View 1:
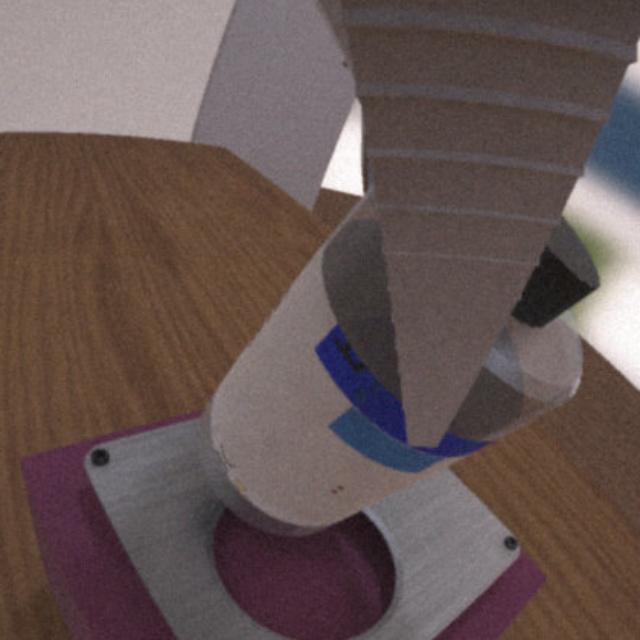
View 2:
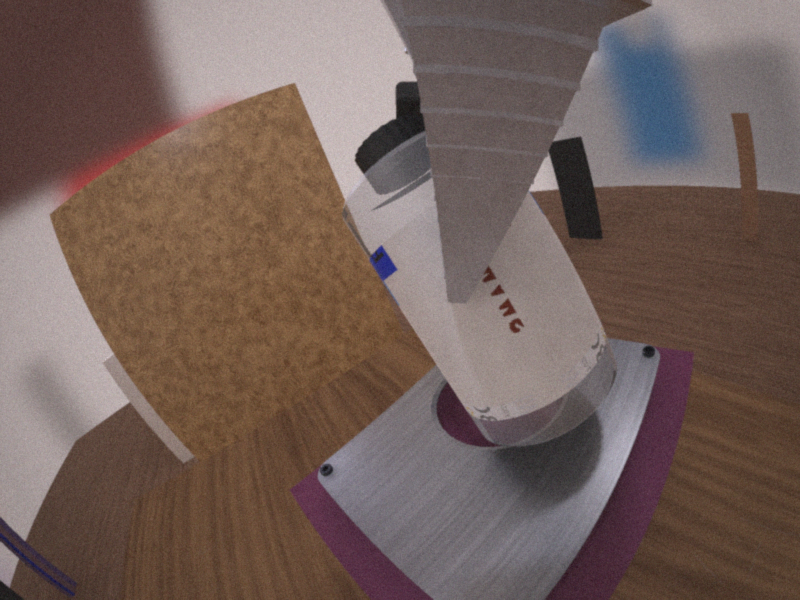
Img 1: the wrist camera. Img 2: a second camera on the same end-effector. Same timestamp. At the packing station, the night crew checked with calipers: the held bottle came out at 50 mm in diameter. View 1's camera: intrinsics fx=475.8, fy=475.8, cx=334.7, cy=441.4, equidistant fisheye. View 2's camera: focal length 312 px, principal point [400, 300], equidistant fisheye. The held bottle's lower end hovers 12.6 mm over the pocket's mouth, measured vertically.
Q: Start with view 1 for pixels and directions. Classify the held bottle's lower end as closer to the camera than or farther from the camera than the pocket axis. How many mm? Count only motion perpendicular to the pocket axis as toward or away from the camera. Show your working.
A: View 1: lower end at [279, 452], pocket at [309, 552]
View 2: lower end at [547, 394], pocket at [498, 391]
Let g be the gap along the axis, d the offset away from view 1's camera, and s the offset to the right in view 1
s ≈ -19.6 mm
In view 1 it looks 20.3 mm out along the axis: 0.62 g + 0.78 d + 0.09 s = 20.3
In view 2 it looks -5.9 mm out along the axis: 0.72 g - 0.68 d + 0.13 s = -5.9
Solving: g = 12.6 mm, d = 18.3 mm
So: 18.3 mm farther

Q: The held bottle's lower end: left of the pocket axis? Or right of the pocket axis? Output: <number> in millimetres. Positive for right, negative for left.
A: -19.6

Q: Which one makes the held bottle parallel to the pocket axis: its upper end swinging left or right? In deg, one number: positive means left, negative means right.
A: 17

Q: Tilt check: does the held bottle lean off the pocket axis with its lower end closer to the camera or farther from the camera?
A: Farther

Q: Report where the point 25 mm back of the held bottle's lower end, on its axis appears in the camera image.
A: [324, 414]

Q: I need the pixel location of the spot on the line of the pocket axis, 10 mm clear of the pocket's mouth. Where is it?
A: [321, 532]

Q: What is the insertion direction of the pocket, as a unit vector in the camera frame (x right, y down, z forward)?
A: [-0.34, 0.70, 0.63]

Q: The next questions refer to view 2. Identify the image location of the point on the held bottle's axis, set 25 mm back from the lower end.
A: [514, 332]

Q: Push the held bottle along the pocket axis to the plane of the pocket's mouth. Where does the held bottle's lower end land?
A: [550, 418]

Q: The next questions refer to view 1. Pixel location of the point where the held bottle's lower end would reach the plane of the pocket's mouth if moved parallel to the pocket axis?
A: [268, 480]
